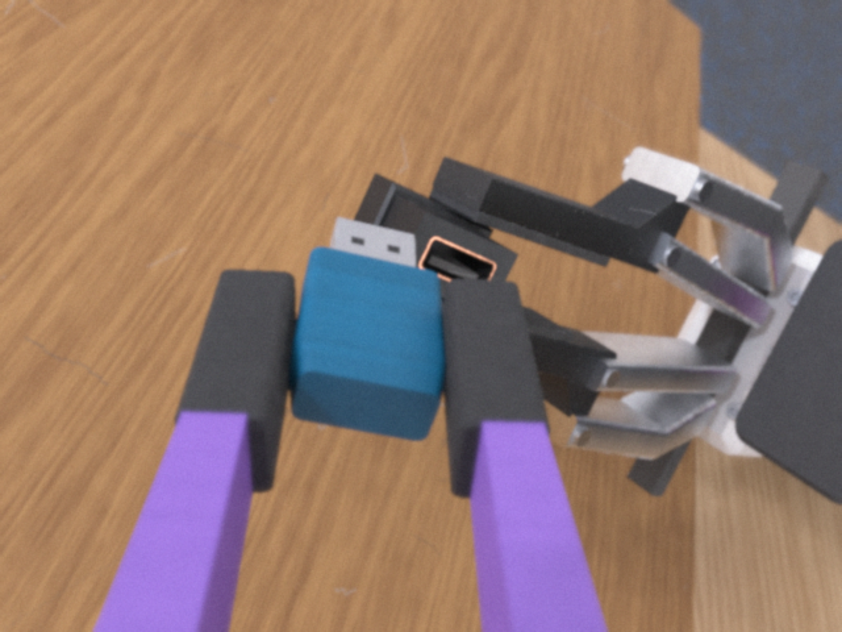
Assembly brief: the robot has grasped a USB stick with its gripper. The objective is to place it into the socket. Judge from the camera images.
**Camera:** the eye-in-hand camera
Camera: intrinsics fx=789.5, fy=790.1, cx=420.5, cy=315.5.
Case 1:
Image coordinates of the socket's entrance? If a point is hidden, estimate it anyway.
[458, 265]
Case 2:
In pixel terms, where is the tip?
[372, 237]
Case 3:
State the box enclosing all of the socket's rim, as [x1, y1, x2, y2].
[419, 237, 495, 292]
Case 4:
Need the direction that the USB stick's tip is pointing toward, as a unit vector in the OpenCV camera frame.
[-0.03, -0.59, 0.80]
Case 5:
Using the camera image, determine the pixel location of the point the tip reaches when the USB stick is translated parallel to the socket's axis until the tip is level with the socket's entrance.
[366, 232]
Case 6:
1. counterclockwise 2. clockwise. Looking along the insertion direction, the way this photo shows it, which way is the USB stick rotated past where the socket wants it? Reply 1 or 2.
1
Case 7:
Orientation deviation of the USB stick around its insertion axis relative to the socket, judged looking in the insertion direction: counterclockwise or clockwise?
counterclockwise
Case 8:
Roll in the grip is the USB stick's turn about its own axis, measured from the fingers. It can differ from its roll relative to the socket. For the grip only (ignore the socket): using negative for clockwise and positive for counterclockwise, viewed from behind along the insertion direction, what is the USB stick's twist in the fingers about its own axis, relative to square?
-12°
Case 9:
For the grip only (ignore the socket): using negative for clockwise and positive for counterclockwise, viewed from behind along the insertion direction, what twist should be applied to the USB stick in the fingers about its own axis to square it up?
12°
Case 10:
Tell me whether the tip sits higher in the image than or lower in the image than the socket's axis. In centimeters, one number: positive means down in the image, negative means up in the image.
-0.72
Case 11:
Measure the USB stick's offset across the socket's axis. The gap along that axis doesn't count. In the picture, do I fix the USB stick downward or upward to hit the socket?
Fix it downward in the picture.
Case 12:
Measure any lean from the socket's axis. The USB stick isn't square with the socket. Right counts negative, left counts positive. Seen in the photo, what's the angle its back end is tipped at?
19°
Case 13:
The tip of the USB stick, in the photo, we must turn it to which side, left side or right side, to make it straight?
left
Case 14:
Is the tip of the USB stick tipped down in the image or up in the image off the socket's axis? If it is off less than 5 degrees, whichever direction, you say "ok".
Up
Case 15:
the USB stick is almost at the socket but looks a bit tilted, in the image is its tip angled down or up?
its tip is angled up.
